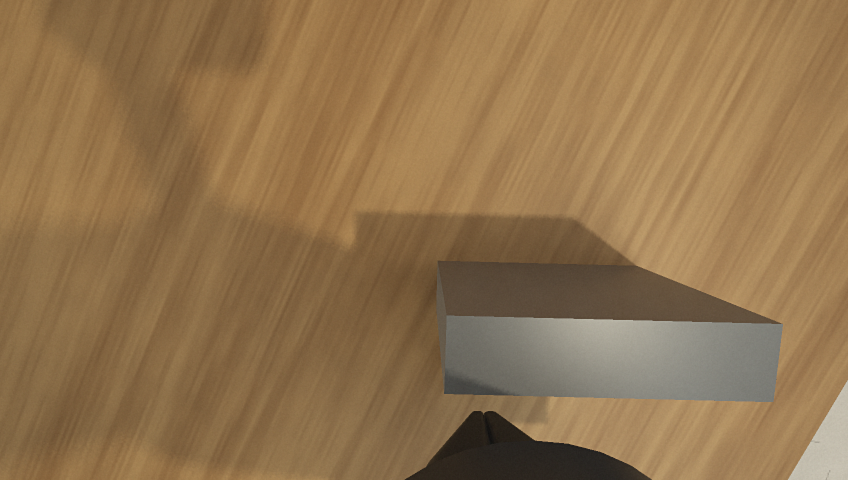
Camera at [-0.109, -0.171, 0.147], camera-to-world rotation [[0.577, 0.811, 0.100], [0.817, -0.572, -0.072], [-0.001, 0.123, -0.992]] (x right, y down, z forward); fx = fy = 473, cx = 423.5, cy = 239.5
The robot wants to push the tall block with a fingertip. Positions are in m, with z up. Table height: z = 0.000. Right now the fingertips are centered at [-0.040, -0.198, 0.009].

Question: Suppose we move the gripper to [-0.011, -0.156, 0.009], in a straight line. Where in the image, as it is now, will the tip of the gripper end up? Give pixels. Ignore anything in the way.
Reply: [649, 415]

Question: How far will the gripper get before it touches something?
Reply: All the way
